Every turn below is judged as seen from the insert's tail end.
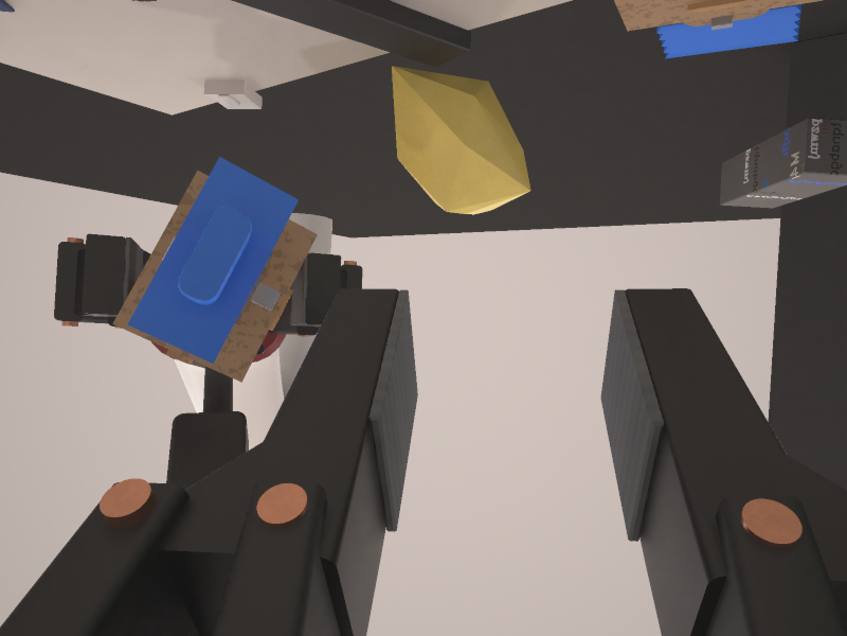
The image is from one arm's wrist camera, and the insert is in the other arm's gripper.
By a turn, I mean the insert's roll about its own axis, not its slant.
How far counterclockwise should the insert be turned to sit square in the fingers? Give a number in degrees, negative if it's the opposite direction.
-23.6

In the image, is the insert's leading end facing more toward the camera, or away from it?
Toward
